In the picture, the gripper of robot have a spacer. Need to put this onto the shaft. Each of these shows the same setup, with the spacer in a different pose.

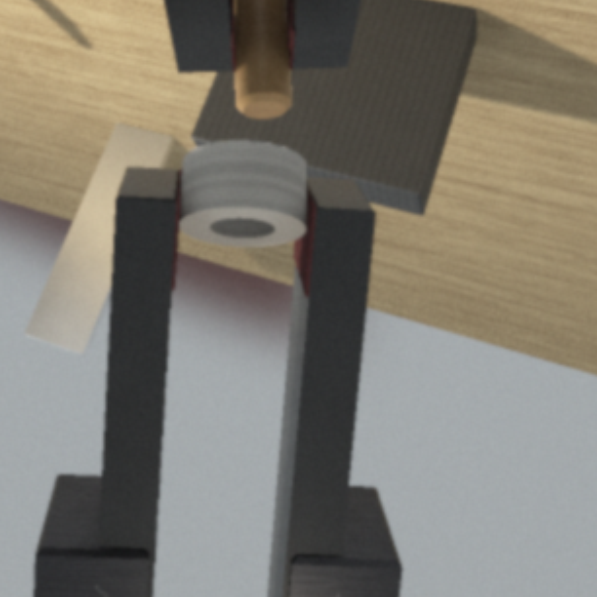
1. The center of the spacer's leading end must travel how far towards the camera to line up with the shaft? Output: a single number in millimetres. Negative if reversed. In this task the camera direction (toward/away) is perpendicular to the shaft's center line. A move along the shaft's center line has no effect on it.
2.0

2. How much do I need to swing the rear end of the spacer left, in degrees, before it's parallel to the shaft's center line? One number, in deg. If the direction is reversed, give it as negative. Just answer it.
-4

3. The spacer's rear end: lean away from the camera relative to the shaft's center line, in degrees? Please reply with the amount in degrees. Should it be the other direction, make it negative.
-1
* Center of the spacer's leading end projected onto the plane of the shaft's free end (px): (243, 115)
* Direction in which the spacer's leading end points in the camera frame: [0.03, -0.91, 0.41]
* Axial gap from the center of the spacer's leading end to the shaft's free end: 9.7 mm

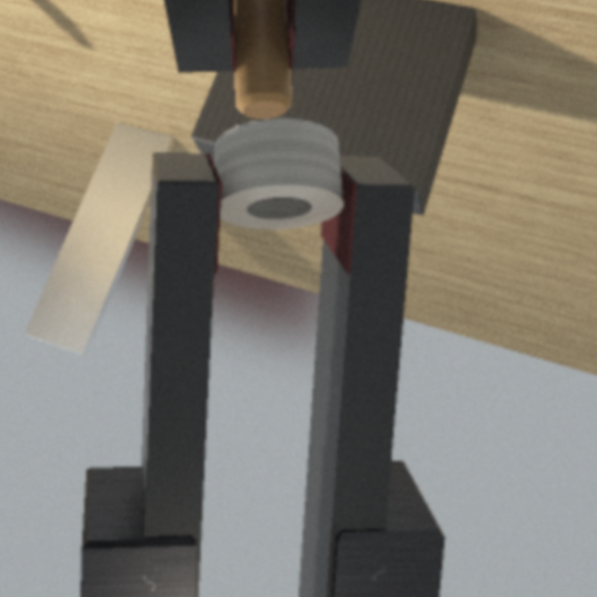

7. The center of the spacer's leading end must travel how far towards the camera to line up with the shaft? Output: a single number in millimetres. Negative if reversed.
0.3

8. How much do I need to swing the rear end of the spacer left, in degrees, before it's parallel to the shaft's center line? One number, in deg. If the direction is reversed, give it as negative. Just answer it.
0

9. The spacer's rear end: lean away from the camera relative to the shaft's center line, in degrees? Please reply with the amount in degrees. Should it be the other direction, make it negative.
-2
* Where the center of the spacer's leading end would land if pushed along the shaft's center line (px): (274, 110)
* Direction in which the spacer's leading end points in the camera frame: [-0.03, -0.90, 0.43]
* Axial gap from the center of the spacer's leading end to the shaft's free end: 6.8 mm

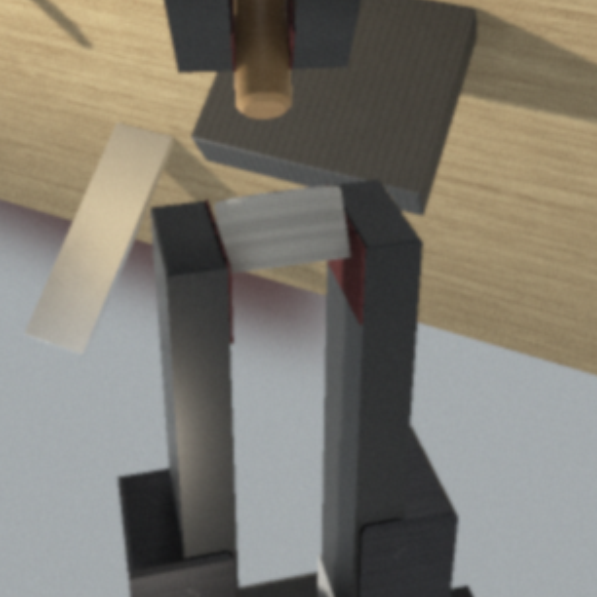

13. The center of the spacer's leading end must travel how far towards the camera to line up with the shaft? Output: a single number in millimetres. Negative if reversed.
0.1

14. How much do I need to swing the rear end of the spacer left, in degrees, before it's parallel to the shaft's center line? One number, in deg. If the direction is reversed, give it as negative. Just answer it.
5

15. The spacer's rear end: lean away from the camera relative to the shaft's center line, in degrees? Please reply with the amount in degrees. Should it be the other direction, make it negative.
15
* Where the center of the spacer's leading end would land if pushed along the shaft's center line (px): (273, 110)
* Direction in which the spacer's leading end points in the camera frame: [-0.13, -0.98, 0.15]
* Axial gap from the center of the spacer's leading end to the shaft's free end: 16.8 mm

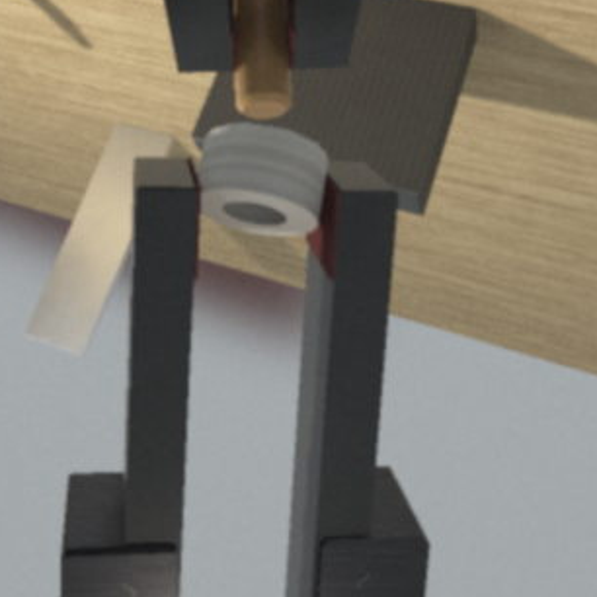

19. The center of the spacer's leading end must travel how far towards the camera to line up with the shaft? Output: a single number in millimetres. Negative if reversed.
-0.2

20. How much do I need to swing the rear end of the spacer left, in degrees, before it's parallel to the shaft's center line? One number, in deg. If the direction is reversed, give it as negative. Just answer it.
-12

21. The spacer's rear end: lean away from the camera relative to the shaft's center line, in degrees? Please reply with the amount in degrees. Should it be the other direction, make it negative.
-1
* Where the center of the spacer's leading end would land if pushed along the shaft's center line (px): (265, 109)
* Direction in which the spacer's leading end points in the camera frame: [0.18, -0.90, 0.40]
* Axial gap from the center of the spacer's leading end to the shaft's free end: 8.0 mm

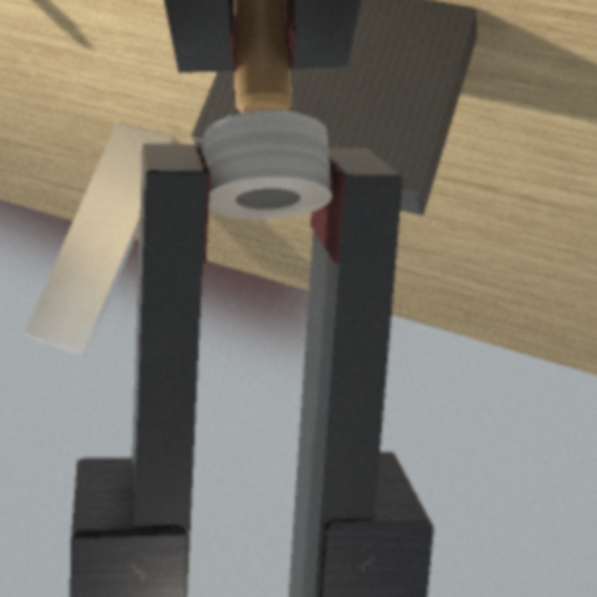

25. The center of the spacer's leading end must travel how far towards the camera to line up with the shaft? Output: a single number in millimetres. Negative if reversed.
0.0

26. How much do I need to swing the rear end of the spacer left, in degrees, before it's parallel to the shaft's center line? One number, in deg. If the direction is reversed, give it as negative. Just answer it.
0

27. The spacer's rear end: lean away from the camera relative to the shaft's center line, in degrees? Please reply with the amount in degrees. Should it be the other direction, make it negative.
0
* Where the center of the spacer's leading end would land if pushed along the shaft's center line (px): (264, 110)
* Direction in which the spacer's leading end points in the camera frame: [-0.03, -0.92, 0.40]
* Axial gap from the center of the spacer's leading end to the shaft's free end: 5.0 mm

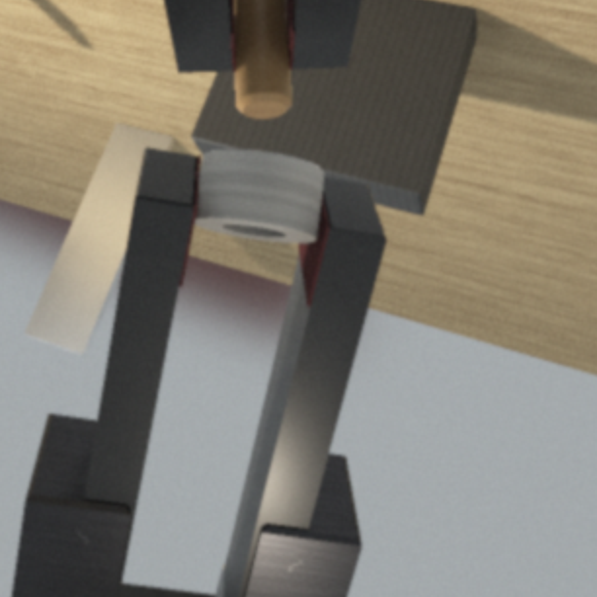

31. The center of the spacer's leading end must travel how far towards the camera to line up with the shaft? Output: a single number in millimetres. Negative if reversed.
3.2

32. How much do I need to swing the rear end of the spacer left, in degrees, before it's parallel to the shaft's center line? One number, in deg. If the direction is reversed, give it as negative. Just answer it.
-10

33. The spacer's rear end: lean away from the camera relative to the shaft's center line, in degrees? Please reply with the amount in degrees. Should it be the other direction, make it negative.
9
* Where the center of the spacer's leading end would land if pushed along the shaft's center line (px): (261, 117)
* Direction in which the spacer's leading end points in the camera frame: [0.14, -0.96, 0.25]
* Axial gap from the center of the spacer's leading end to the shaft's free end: 9.6 mm

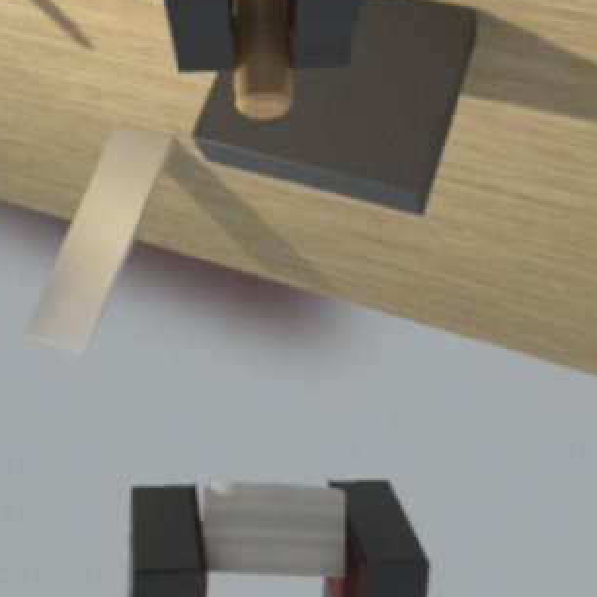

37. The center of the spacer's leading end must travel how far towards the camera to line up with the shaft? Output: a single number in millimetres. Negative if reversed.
2.9

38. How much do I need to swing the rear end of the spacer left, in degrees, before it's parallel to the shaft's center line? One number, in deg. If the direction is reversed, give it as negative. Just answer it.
-4

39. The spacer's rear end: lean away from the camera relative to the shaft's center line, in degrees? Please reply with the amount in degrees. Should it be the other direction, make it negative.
-1
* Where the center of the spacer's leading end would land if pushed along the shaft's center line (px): (259, 116)
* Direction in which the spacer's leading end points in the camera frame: [0.04, -0.91, 0.41]
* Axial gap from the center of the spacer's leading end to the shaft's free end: 65.8 mm
